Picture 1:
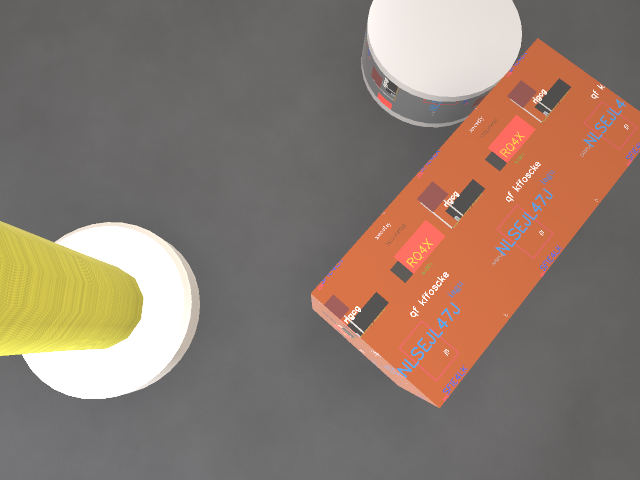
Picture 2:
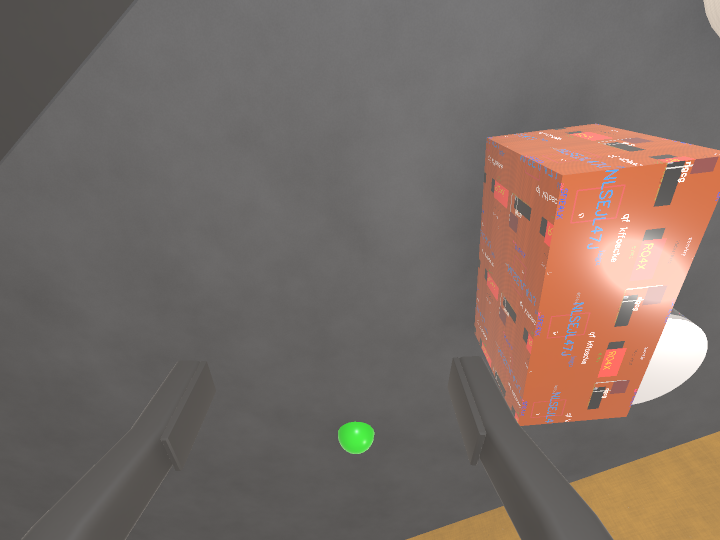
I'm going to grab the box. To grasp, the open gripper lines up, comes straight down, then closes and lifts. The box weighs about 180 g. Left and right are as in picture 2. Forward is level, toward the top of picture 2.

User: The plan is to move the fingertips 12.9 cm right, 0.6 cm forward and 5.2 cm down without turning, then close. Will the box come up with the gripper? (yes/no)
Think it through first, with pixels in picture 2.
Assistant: Open fingertips: (497, 286) and (675, 284)
Their height above the table: 6.1 cm
Way in: clear.
The fingers overlap it by 2.2 cm from their tips.
Width at the pads: 6.2 cm
Once gripped, the pads press on it about 5° from head-on.
Weight: about 180 g
Center of mass: (556, 276), 0.6 cm horizontally from the middle of where it's gripped
The pads can hold that.
Answer: yes

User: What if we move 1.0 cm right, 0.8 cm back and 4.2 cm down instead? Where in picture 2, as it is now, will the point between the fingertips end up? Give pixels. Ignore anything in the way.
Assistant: (357, 321)

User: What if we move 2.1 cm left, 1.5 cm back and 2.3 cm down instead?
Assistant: (291, 359)
